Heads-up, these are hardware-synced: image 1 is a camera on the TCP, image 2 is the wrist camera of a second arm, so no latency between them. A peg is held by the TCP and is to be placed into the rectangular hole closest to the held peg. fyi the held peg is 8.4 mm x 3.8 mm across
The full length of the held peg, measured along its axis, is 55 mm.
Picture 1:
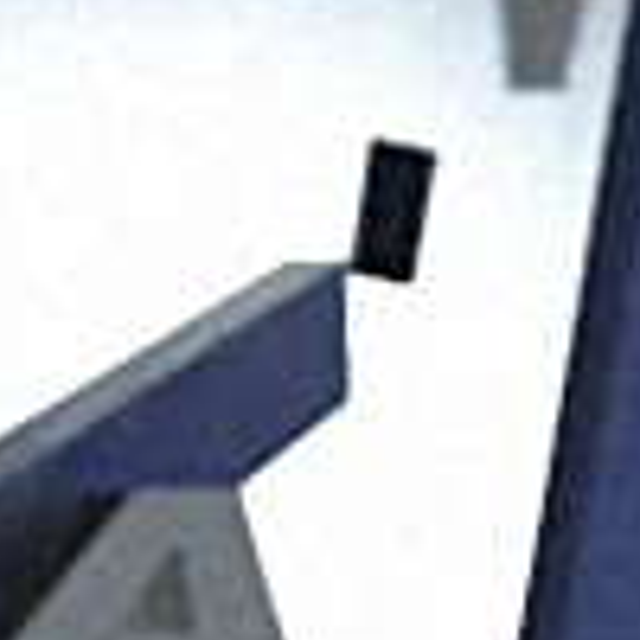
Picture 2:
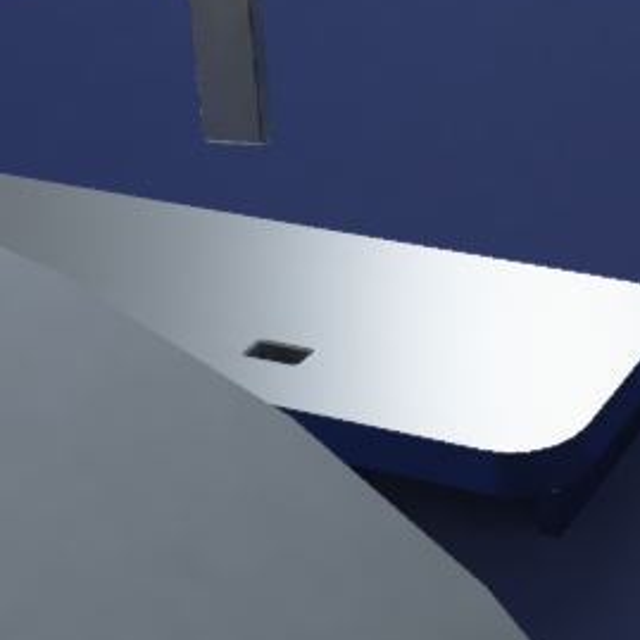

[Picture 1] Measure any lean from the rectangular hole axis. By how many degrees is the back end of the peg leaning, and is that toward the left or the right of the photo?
10°, toward the left.
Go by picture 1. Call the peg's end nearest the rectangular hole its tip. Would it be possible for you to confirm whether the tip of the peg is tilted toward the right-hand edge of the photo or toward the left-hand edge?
It is tilted toward the right-hand edge.
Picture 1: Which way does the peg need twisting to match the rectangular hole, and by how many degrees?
Clockwise, 12°
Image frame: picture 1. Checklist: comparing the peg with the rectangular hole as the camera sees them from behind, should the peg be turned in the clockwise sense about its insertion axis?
Yes
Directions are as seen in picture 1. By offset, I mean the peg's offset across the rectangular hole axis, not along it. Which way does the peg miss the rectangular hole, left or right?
right
